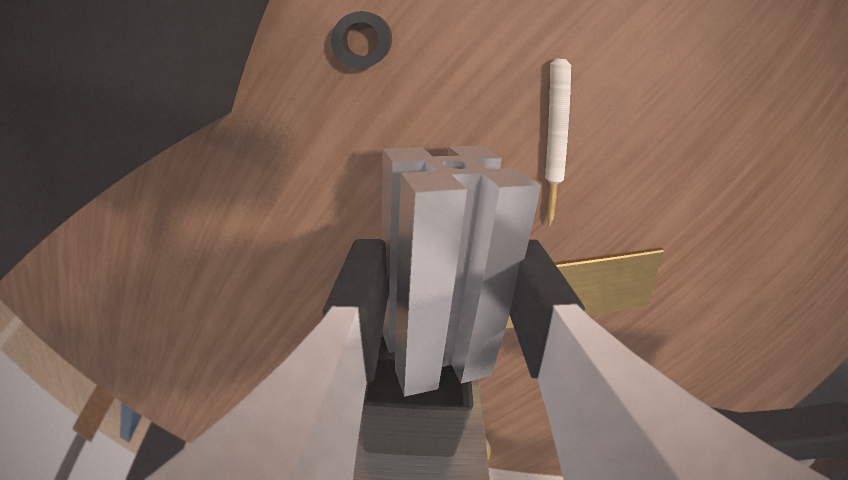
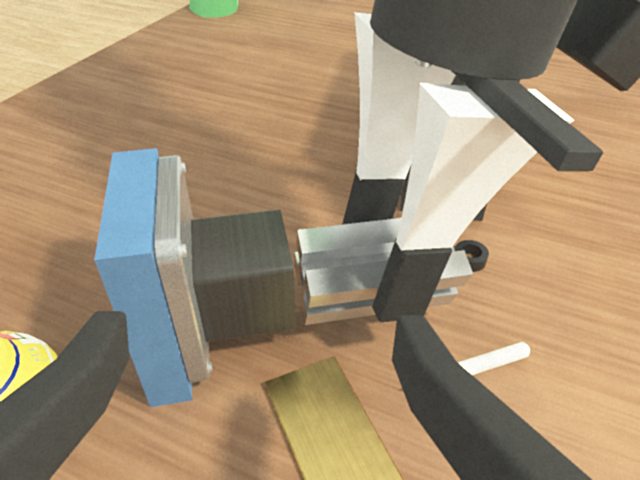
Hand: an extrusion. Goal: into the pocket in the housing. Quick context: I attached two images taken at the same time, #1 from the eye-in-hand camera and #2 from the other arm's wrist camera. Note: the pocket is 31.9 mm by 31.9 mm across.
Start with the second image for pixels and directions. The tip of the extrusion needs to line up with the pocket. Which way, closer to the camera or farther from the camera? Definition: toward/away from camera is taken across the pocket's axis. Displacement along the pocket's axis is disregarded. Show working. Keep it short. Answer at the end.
The second image: tip at [301, 278], pocket at [288, 268]
The first image: tip at [434, 353], pocket at [416, 363]
Let g be the gap along the axis, d the offset away from the second image's camera, and s the offset downward in the second image
s ≈ 4.9 mm
In the second image it looks 5.0 mm out along the axis: 1.0 g - 0.08 d = 5.0
In the first image it looks 5.6 mm across the axis (right is positive): -0.74 d + 0.67 s = 5.6
Solving: g = 4.7 mm, d = -3.1 mm
=> Farther

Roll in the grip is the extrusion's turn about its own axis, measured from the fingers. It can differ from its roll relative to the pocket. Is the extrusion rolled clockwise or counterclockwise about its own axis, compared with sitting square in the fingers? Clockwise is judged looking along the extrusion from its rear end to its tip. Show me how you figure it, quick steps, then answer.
Across its tip, its midline runs from [295, 247] to [307, 311]
Square in the fingers, that would run from [295, 254] to [308, 305]
So it's rolled about 18° counterclockwise
=> Counterclockwise

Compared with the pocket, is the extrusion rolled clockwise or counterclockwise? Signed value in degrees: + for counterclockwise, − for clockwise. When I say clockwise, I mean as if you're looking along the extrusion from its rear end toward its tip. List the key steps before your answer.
Across its tip, its midline runs from [295, 247] to [307, 311]
Matched to the pocket, that would run from [295, 254] to [308, 305]
So it's rolled about 19° counterclockwise
=> 19

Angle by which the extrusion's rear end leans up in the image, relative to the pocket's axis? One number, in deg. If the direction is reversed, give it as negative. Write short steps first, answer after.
Tip at [301, 278]
50 mm back along its center line: [414, 263]
If it were straight, that would be at [415, 263]
The difference has a component of 0.8 px down in the image
At about 2.3 px/mm, that's 0.8 / 2.3 = 0.3 mm
Its rear end leans asin(0.3 / 50) = 0° that way
=> 0

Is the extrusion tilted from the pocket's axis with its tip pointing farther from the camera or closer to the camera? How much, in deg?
Closer, 2°
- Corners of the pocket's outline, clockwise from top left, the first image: [376, 327], [459, 333], [464, 403], [366, 397]
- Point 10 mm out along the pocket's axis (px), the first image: [418, 345]
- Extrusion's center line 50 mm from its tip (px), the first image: [449, 225]
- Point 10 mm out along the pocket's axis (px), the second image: [311, 265]
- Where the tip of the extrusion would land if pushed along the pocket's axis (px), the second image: [290, 280]
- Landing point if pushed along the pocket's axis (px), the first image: [432, 361]

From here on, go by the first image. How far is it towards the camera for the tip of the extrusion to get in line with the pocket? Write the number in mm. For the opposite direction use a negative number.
1.8

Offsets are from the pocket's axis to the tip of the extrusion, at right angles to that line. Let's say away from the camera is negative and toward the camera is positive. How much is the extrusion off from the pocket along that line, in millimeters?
-1.8 mm
